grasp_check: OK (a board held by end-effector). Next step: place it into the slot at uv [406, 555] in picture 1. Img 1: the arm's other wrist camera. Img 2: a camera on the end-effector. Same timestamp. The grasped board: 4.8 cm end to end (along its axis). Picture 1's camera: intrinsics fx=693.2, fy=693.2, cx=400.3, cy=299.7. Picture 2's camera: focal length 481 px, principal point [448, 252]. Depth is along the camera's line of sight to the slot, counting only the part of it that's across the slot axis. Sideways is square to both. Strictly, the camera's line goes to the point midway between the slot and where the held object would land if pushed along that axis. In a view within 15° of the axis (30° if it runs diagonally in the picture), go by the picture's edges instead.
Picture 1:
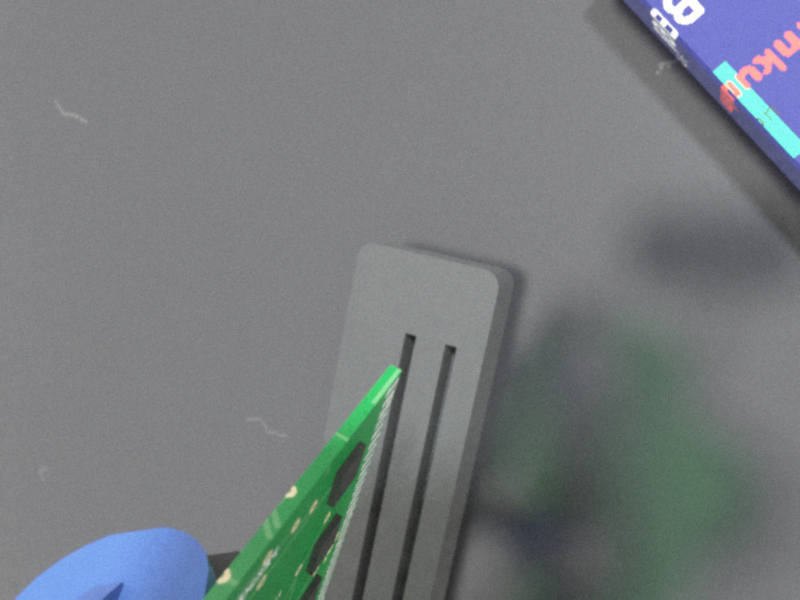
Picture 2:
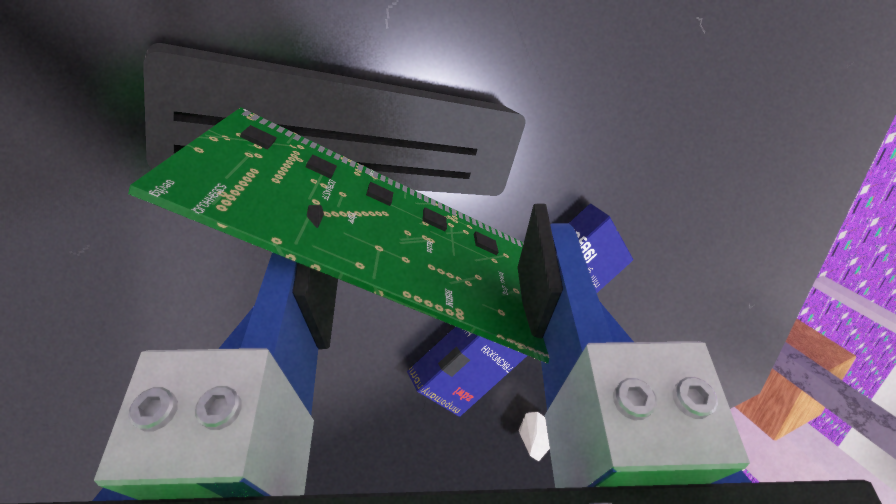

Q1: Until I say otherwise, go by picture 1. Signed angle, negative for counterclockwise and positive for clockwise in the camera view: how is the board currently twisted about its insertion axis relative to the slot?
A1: 14°
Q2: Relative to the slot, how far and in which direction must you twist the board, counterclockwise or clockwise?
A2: Twist it 14° counterclockwise.
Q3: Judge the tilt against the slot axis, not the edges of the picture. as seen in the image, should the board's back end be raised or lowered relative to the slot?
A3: it should be raised.
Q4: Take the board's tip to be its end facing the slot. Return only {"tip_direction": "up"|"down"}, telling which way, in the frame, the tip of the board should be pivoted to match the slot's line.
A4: {"tip_direction": "down"}
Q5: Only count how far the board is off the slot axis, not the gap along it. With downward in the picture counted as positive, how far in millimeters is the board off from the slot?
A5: -8 mm
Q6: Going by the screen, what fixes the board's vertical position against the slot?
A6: Bring it lower
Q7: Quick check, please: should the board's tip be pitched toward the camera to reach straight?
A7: No
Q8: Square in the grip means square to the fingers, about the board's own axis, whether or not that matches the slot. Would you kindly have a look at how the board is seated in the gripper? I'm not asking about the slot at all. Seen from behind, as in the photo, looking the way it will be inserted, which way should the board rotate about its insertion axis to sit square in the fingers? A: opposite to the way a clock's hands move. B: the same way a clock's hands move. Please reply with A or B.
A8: A
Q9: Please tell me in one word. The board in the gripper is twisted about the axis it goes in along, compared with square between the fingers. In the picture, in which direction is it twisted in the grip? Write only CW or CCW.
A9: CW
